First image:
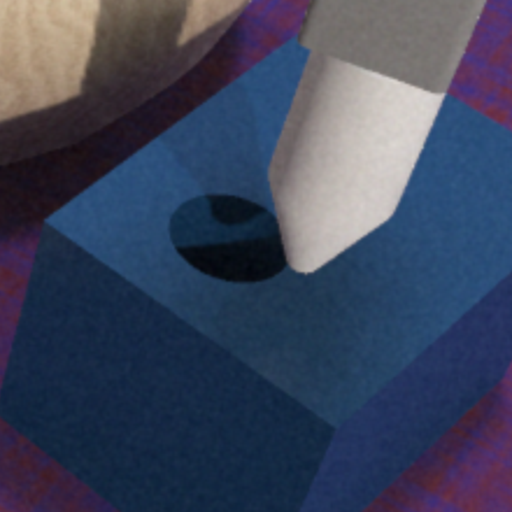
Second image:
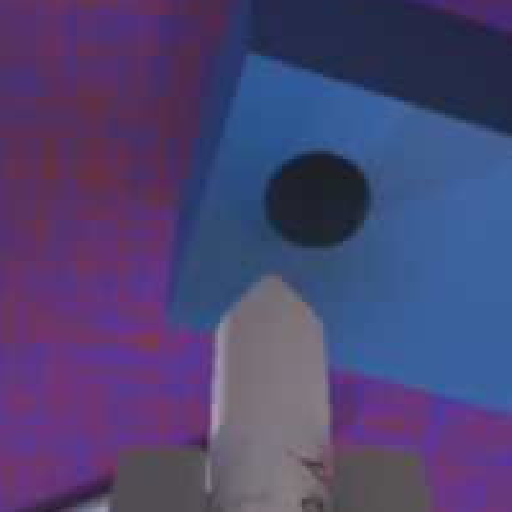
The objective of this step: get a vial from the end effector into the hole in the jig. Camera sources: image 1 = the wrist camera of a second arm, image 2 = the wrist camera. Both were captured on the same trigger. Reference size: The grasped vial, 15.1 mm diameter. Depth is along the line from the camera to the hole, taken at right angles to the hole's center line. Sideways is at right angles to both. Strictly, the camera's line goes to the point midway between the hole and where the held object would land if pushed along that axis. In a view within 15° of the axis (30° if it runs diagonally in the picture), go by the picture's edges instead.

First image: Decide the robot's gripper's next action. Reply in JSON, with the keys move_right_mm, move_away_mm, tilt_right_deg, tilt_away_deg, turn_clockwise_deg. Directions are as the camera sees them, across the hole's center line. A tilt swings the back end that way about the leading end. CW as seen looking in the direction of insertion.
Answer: {"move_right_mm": -9.2, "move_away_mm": 7.5, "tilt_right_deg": 0, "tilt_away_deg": 0, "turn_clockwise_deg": 0}
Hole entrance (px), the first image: [230, 237]
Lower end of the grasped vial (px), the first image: [302, 261]
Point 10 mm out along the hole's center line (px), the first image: [249, 183]
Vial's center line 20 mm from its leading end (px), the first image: [348, 146]
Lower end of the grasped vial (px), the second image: [270, 286]
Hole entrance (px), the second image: [317, 201]
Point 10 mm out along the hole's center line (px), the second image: [319, 237]
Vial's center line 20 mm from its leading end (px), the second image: [270, 368]
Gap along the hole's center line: 7.4 mm
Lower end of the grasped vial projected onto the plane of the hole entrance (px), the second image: [270, 258]
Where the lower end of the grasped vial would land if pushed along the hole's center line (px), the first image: [286, 300]

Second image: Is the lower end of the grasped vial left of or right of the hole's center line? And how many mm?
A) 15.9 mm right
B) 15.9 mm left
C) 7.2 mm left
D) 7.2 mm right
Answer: C
